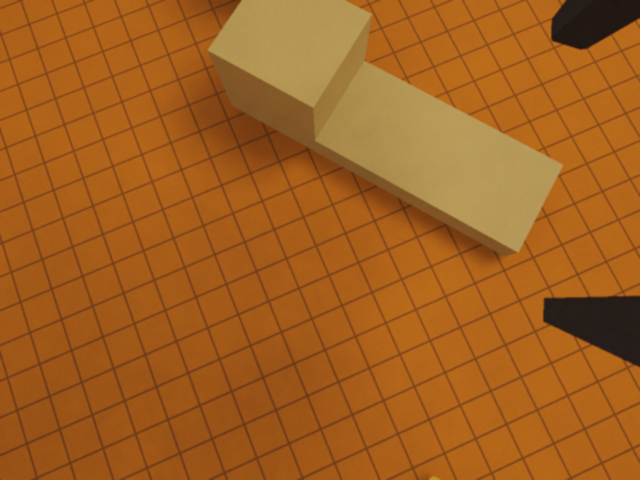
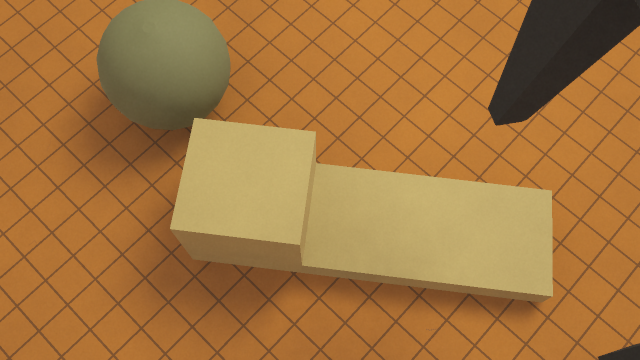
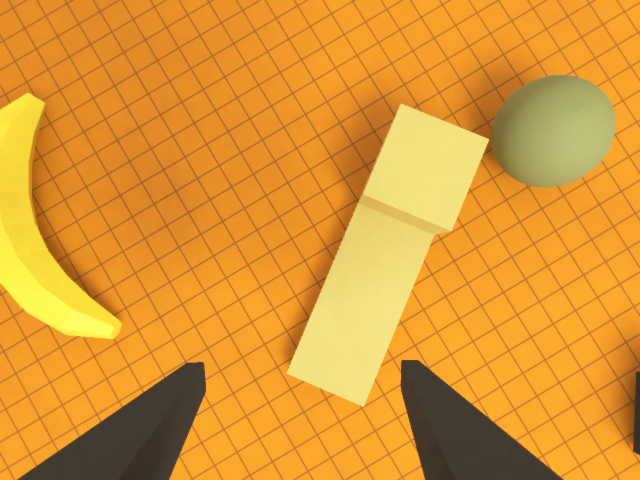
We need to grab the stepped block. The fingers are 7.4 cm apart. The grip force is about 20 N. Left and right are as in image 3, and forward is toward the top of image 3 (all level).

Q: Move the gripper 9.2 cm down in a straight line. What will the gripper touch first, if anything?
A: The stepped block
